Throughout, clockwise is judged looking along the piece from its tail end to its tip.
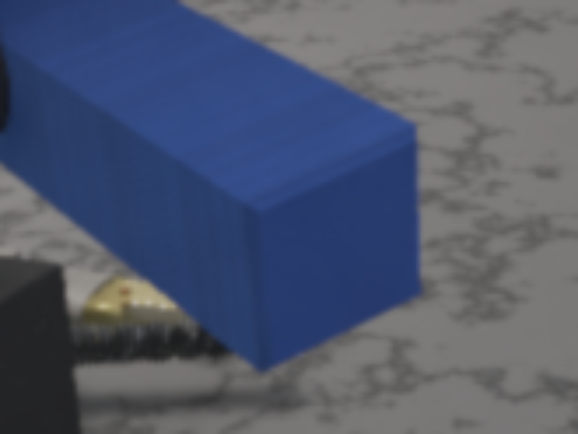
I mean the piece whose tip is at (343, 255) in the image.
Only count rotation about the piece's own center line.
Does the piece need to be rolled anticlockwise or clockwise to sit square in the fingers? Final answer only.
Anticlockwise
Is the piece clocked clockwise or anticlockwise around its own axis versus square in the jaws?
Clockwise
